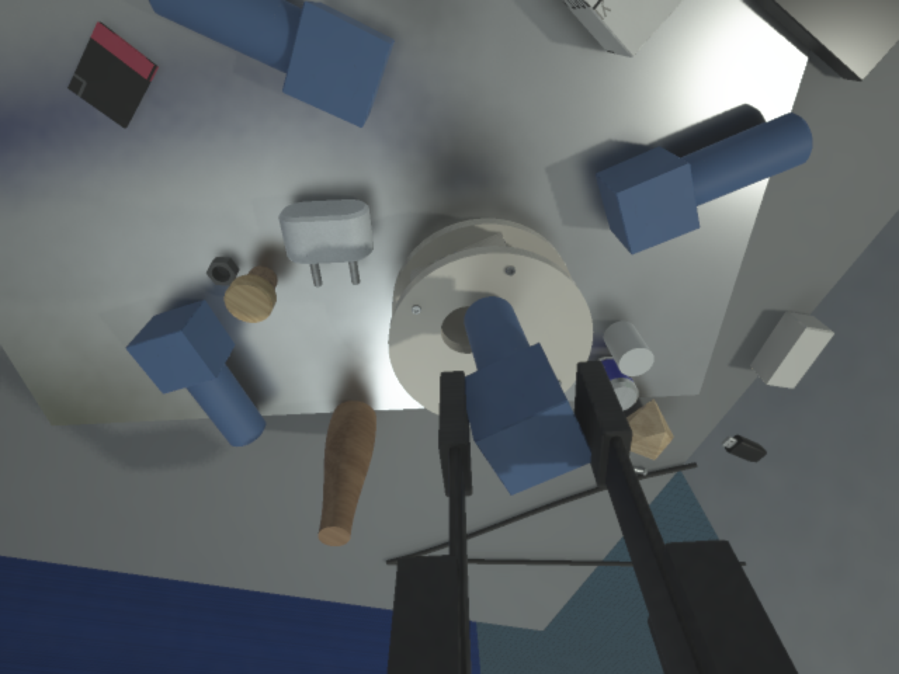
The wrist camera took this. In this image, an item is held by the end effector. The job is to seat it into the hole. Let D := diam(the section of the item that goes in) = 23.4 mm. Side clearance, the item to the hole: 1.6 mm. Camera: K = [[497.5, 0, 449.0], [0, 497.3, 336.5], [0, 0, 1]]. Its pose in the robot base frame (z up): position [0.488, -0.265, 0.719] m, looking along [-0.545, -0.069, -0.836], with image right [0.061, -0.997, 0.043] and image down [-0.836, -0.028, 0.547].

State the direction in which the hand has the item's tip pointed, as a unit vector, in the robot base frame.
[0.00, 0.08, -1.00]
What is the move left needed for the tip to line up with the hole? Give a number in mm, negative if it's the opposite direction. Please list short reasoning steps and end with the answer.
Tip at [488, 316], hole at [468, 330]
Gap along the axis ≈ 2.0 mm
Pushed straight in, it lands at [488, 314]
Its miss has a component of 21.8 px right
Scale that way ≈ 2.15 px/mm
Offset = 21.8 / 2.15 = 10.1 mm
=> 10.1
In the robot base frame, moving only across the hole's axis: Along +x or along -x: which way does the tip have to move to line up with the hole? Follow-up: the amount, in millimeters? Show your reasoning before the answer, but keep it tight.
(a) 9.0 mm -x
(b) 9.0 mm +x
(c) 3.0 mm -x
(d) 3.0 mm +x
Move right ≈ -10.1 mm, along [0.24, -0.97, 0.00]
Move to the far side ≈ 6.8 mm, along [-0.97, -0.24, 0.00]
x: -10.1 × 0.24 + 6.8 × -0.97 = -9.0 mm
=> a
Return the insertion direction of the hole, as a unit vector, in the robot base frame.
[0.00, 0.00, -1.00]
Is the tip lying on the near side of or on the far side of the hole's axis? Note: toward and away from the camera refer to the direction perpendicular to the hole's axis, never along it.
near side
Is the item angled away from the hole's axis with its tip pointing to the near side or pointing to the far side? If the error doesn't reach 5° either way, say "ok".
ok
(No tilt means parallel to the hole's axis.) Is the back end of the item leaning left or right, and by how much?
Right, 4°
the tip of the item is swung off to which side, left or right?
left
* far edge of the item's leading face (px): [491, 334]
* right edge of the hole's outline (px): [496, 325]
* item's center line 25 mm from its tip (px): [499, 347]
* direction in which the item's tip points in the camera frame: [-0.12, -0.55, 0.82]
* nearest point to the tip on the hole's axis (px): [469, 332]
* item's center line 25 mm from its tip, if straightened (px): [495, 347]
